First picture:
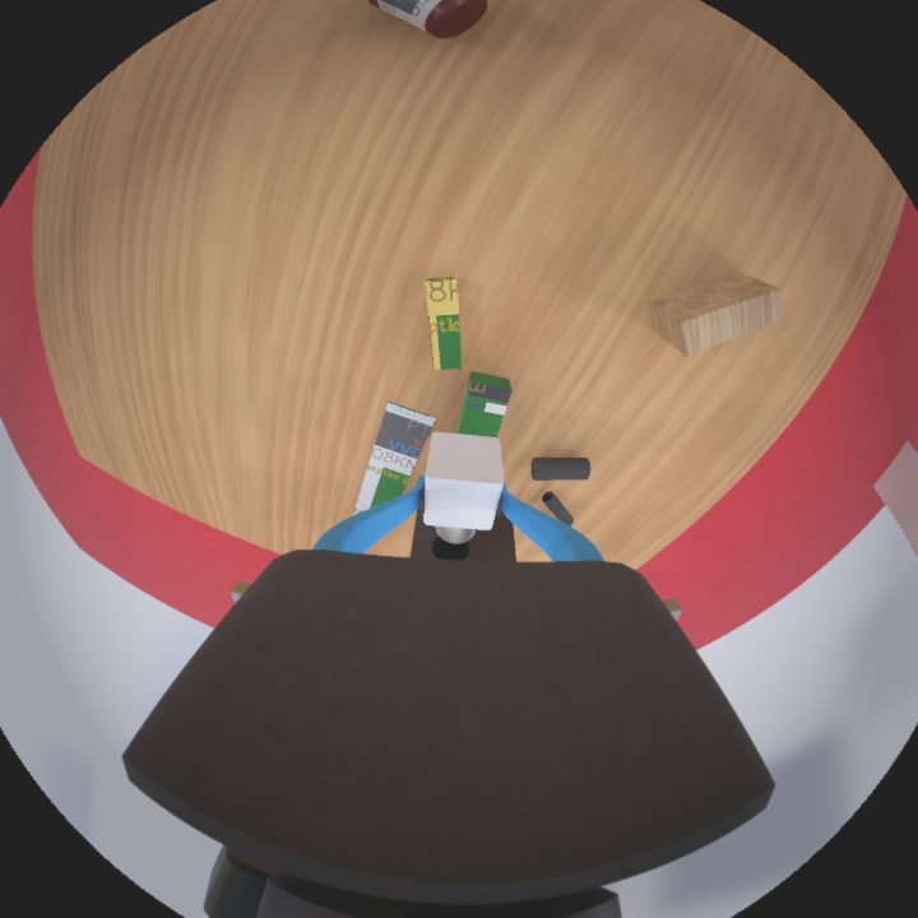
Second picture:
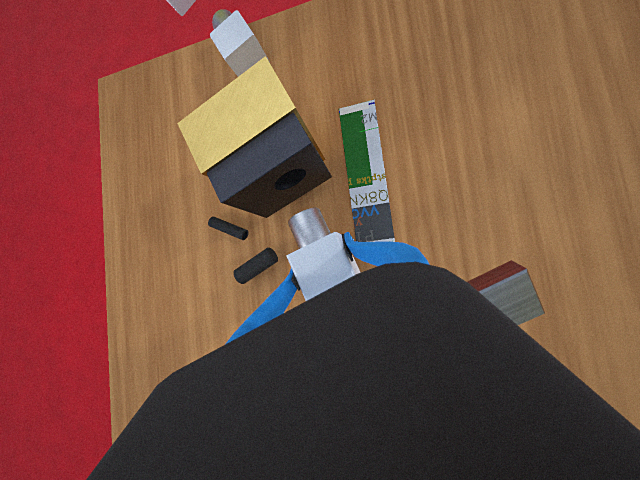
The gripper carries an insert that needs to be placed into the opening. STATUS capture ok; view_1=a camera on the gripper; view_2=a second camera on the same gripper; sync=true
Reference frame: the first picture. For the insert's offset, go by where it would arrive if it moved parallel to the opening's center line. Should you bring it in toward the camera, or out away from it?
Out away from it

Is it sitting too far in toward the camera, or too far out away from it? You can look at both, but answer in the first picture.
Too far in toward the camera

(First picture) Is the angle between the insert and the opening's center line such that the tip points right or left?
Left

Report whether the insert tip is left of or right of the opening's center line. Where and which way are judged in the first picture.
Right
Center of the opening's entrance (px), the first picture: (451, 547)
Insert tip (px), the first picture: (455, 528)
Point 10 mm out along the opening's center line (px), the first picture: (451, 538)
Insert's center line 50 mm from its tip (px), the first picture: (465, 460)
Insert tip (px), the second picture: (303, 215)
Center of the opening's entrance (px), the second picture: (290, 179)
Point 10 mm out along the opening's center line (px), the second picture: (296, 191)
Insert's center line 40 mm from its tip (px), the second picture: (328, 271)
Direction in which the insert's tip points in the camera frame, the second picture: [-0.41, -0.90, 0.15]
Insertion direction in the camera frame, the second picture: [-0.47, -0.87, 0.17]
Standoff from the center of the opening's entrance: 29.0 mm
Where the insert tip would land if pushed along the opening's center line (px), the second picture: (283, 179)
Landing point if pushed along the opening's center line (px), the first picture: (454, 555)

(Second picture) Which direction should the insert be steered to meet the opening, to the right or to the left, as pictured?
It should be steered to the right.

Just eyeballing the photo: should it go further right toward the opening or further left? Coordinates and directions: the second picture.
It should go further right.
